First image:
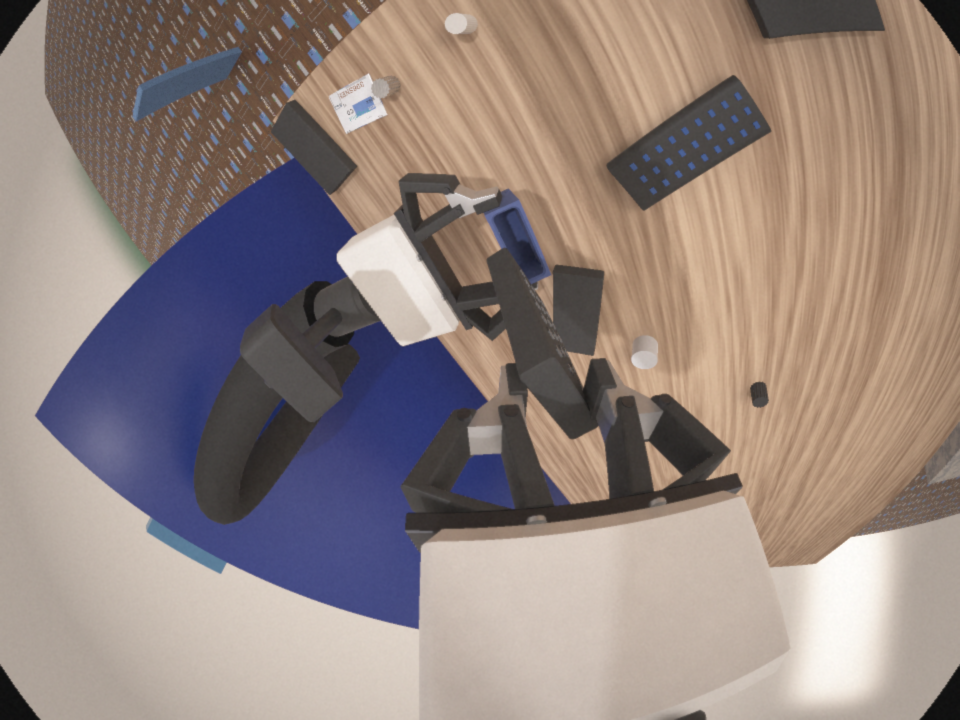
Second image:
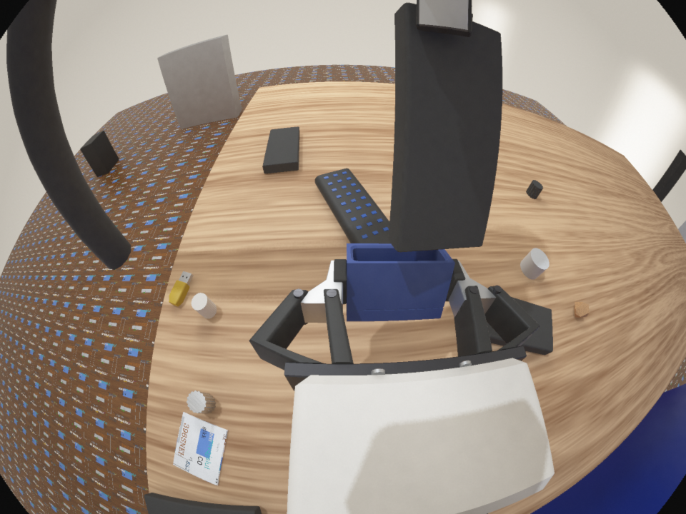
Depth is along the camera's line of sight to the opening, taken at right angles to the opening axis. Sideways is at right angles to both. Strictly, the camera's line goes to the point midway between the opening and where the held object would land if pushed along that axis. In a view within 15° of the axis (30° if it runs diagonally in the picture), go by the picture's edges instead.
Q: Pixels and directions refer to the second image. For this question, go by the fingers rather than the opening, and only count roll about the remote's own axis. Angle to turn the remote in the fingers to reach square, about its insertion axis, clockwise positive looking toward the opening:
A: +32°

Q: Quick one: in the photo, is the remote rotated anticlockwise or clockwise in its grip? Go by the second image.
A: It's rotated anticlockwise in its grip.

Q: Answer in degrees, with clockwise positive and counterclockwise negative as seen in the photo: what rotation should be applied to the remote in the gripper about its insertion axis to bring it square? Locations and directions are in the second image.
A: +32°

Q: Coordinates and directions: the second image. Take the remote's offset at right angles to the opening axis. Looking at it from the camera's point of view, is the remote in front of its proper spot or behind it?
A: front

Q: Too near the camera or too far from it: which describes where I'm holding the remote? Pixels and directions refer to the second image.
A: Too near the camera.

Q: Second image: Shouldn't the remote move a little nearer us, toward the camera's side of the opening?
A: No

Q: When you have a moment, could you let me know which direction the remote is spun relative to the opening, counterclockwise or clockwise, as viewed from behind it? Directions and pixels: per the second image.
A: Counterclockwise

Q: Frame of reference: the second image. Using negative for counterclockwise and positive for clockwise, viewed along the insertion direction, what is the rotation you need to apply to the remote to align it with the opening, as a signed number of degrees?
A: +8°

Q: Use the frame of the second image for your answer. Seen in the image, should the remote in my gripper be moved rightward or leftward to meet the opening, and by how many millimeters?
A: Leftward, 18 mm

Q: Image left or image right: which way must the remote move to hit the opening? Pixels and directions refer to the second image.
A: Image left
